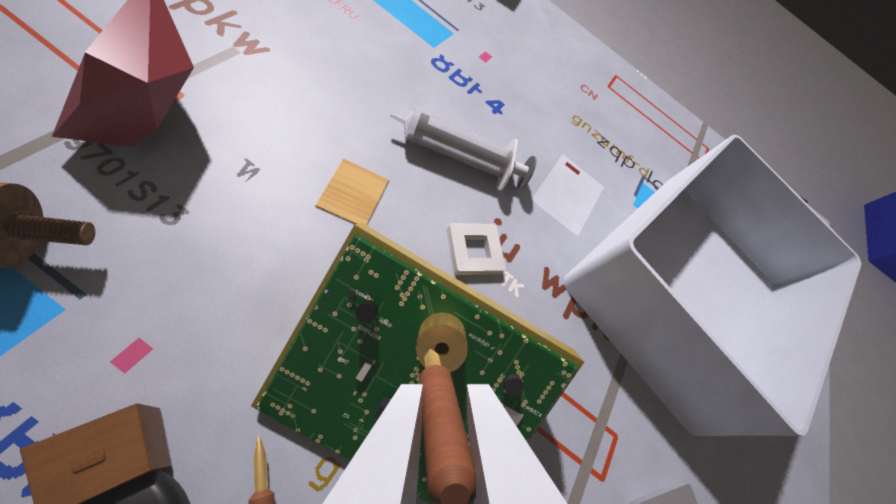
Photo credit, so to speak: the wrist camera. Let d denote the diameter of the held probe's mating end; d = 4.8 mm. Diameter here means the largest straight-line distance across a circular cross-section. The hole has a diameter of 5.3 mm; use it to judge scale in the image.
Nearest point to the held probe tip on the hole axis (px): (441, 359)
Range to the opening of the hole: 14.1 cm
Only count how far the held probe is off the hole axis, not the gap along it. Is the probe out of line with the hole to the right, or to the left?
left
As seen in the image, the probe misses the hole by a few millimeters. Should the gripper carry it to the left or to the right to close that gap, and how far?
To the right, 4.0 mm
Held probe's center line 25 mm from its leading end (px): (436, 385)
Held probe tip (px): (430, 350)
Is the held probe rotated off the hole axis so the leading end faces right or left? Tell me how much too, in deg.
6 degrees left
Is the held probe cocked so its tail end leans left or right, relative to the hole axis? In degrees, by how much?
6 degrees right
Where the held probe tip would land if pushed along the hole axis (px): (431, 340)
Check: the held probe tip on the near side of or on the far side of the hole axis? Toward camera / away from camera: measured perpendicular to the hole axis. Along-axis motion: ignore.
Near side
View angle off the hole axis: 22 degrees
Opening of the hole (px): (441, 349)
